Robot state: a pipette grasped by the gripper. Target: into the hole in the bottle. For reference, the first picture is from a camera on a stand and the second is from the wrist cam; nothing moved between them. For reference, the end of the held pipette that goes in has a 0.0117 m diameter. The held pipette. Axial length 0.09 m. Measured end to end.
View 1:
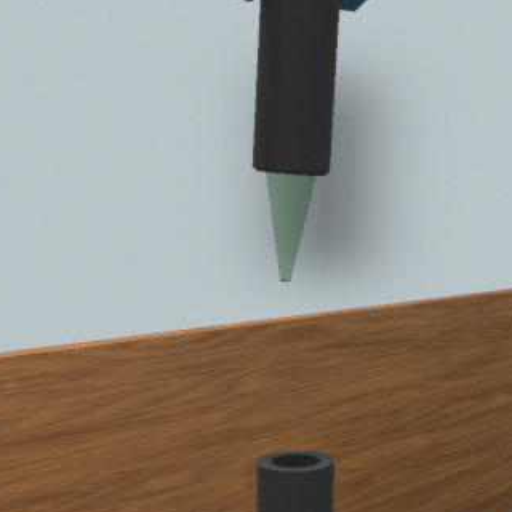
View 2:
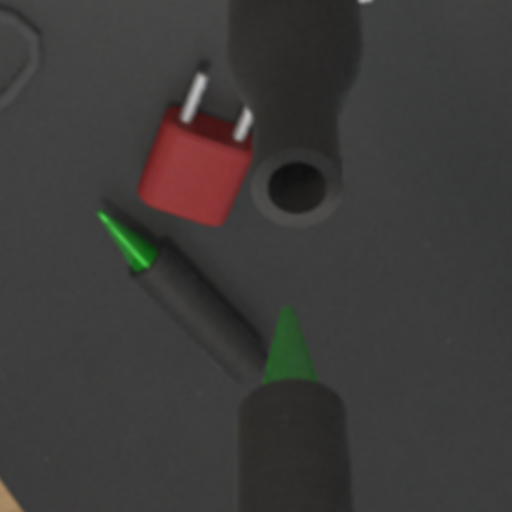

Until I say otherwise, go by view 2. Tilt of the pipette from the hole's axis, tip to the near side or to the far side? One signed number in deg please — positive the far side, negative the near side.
-3
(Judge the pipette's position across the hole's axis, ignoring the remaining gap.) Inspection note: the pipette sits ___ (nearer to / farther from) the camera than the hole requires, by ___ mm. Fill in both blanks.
Nearer to, 2.5 mm
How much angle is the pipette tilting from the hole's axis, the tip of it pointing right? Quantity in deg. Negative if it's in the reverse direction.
-1
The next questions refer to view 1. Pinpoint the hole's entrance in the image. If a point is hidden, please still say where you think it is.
(295, 460)
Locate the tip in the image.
(285, 280)
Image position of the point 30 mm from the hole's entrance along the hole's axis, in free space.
(297, 339)
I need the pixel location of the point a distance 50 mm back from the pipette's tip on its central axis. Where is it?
(296, 68)
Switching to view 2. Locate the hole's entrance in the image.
(297, 188)
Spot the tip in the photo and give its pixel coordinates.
(287, 311)
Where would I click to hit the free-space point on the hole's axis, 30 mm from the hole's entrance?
(298, 276)
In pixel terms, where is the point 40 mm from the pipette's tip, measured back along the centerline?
(294, 478)
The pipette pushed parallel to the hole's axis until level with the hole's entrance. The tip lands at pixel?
(286, 177)
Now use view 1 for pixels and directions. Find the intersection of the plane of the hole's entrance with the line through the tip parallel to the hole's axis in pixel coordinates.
(283, 459)
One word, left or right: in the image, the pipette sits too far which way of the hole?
left
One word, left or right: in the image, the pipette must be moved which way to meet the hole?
right
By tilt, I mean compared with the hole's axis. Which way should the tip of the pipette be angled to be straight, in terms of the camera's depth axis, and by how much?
Toward the camera, 3°
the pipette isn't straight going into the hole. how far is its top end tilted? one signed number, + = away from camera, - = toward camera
-3°
